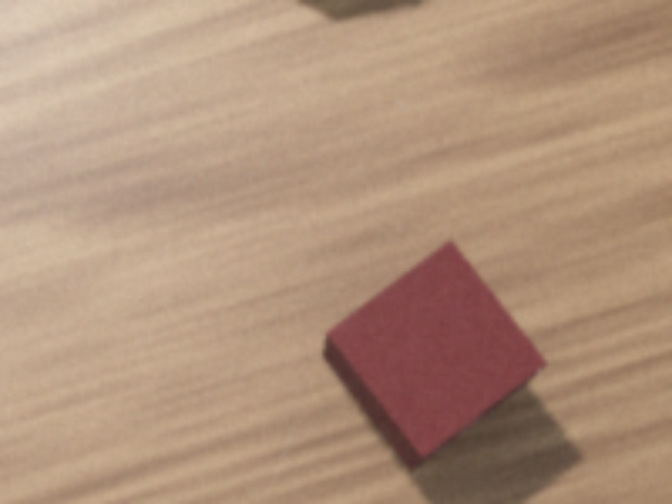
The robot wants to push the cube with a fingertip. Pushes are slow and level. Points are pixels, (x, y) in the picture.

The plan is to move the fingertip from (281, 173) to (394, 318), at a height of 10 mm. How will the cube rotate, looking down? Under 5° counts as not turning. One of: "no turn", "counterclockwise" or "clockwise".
no turn
